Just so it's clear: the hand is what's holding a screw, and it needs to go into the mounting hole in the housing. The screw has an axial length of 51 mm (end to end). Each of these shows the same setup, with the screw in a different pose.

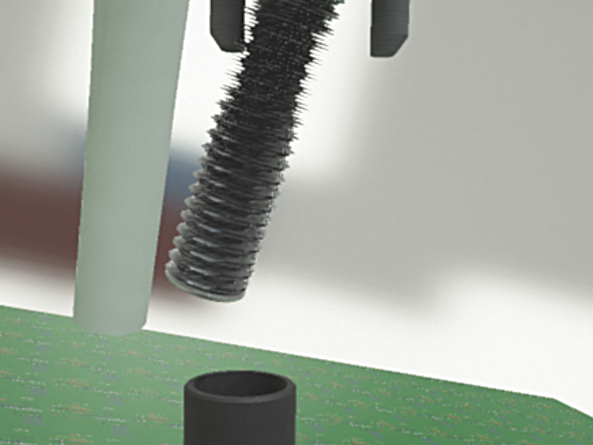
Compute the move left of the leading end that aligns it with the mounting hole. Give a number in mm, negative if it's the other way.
-5
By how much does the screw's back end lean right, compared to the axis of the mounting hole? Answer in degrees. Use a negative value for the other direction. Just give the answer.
+16.6

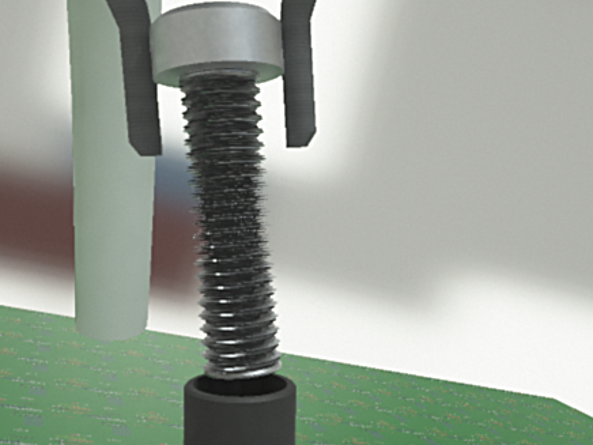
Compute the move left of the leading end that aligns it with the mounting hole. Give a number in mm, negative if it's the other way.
0
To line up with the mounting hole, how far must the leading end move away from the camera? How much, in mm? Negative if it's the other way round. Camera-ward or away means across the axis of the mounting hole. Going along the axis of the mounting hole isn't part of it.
-5
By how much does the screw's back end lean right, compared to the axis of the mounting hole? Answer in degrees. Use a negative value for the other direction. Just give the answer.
-5.2

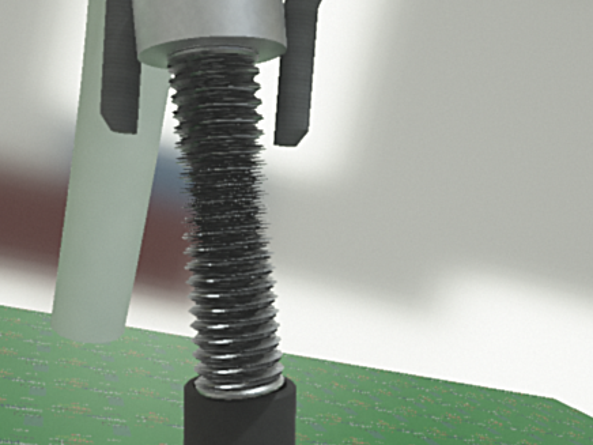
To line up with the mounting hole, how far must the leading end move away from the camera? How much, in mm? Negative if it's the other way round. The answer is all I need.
+5
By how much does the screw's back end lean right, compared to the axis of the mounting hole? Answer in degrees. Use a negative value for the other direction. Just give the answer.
-5.3
